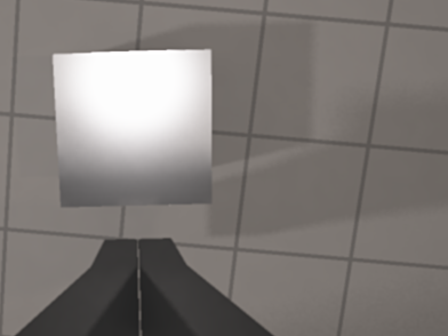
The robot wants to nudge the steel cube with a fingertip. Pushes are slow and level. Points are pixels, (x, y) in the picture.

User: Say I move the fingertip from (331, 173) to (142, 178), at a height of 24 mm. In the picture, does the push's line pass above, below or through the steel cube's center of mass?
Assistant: Below it

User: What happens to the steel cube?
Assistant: It slides, and turns clockwise by about 30° (seen from above).
